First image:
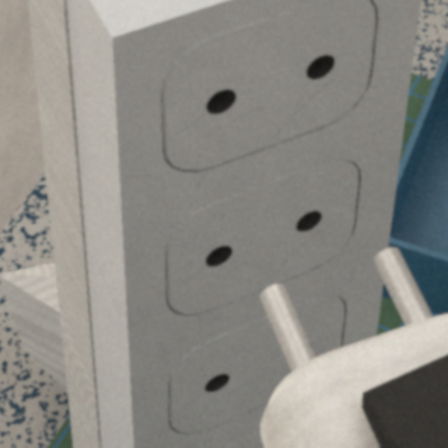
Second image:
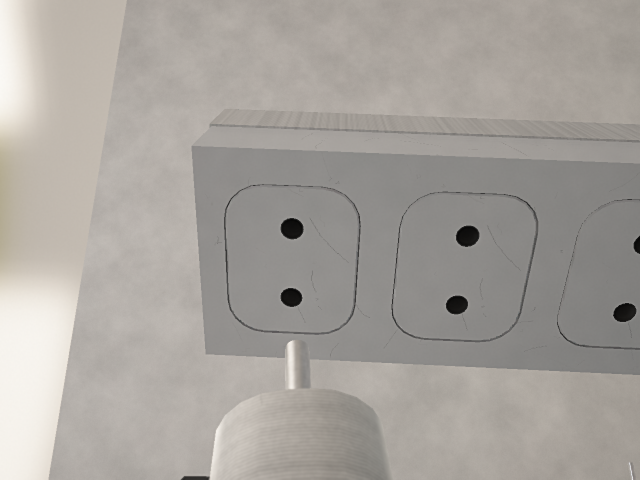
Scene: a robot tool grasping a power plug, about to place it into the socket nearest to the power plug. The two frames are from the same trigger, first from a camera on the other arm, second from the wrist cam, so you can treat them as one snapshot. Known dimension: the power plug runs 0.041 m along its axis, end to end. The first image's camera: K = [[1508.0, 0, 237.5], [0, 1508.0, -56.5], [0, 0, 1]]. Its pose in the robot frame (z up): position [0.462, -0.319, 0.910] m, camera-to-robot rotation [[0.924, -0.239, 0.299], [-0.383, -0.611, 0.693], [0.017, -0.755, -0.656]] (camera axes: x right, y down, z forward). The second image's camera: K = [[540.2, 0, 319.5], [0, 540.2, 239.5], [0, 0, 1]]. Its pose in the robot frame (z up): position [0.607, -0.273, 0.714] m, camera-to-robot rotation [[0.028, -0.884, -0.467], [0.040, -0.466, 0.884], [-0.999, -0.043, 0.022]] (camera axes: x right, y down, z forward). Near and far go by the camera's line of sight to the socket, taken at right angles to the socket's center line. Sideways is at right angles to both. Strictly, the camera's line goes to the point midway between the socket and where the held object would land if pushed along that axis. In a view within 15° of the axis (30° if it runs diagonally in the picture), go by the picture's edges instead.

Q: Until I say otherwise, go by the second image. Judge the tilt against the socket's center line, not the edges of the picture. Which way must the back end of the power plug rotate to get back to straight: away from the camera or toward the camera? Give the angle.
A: Toward the camera, 5°
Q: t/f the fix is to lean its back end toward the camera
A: true
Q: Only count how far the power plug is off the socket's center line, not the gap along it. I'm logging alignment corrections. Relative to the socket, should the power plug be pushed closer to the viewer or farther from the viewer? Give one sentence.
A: It should be pushed closer to the viewer.
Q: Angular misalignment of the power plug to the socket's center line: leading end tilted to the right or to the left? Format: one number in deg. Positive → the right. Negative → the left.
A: -6
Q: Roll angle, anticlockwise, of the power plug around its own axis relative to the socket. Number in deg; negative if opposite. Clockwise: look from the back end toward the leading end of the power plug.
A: 2
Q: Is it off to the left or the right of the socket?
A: right
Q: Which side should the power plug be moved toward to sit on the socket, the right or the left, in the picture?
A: left
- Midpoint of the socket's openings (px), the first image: [271, 84]
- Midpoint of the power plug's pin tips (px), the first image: [329, 271]
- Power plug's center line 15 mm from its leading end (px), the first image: [368, 355]
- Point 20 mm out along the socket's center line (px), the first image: [328, 165]
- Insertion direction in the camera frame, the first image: [-0.44, -0.59, 0.67]
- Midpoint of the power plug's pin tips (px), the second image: [298, 385]
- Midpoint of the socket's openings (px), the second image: [291, 264]
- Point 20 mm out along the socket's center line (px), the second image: [283, 306]
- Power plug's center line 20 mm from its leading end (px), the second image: [301, 475]
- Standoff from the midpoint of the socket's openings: 35.5 mm
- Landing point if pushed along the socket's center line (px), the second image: [308, 293]
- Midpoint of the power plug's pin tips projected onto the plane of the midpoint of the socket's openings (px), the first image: [228, 116]
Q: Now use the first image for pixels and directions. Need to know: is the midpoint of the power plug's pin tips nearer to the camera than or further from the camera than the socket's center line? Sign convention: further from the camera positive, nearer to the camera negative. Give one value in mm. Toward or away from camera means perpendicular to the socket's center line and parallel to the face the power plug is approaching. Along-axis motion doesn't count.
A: 0.8
